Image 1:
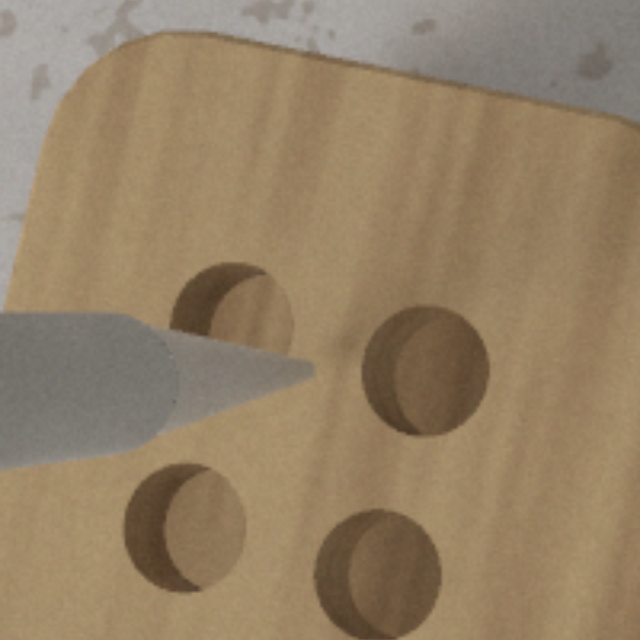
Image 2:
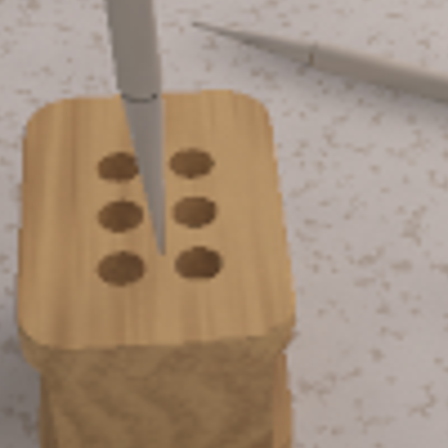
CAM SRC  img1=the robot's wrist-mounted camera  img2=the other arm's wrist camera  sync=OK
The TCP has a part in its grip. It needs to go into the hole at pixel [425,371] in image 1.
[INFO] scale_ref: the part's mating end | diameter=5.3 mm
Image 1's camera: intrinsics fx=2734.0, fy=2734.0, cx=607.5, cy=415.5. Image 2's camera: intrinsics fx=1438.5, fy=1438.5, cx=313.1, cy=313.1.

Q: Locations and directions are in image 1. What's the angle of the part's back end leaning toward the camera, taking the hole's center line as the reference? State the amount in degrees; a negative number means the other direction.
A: 3
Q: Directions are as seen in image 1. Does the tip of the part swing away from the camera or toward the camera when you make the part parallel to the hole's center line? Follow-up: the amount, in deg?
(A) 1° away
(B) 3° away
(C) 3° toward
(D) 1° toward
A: C
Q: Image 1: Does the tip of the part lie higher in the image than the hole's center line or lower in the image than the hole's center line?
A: lower
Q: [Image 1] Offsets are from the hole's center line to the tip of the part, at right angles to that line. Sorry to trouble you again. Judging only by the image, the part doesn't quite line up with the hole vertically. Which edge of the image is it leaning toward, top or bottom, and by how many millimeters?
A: Bottom, 1.4 mm
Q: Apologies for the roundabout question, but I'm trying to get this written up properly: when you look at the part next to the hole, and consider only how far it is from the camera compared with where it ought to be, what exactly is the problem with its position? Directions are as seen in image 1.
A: It's too far from the camera
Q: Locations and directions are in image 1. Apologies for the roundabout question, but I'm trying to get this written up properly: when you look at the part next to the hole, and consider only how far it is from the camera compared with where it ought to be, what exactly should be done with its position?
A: Move it closer to the camera
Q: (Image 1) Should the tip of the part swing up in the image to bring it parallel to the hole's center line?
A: no
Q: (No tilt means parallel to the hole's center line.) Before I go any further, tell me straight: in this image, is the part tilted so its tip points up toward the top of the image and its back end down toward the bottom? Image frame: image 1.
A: Yes
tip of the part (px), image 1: (305, 370)
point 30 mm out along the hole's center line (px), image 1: (222, 316)
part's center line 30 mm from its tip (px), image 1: (87, 384)
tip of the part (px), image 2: (162, 253)
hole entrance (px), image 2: (121, 268)
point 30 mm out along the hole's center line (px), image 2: (102, 96)
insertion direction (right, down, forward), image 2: [-0.02, 0.69, 0.73]
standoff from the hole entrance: 1.2 mm
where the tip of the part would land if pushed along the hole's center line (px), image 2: (163, 259)
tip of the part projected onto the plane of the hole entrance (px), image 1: (313, 372)
